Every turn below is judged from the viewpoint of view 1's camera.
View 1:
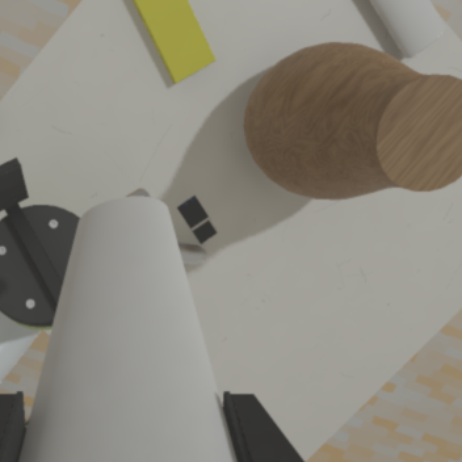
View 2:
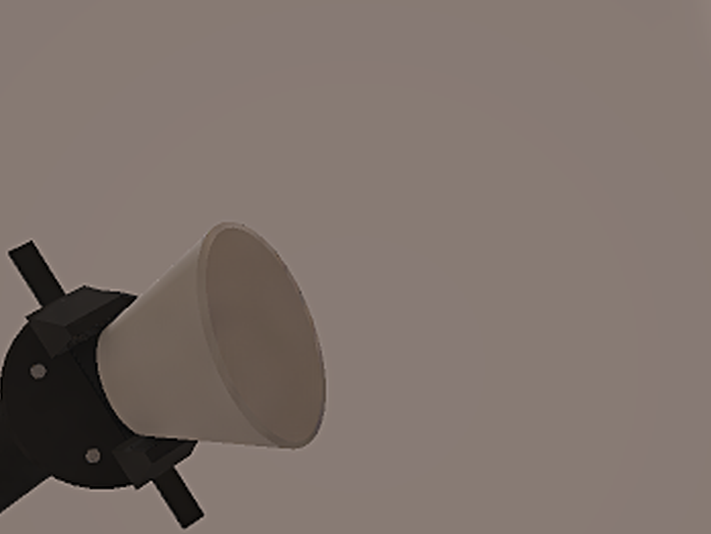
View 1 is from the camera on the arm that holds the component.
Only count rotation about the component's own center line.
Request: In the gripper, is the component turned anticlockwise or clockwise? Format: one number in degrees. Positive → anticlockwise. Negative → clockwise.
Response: 11
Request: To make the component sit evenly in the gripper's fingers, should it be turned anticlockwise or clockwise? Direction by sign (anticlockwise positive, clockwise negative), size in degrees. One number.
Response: -11
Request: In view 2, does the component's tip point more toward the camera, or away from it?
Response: Toward
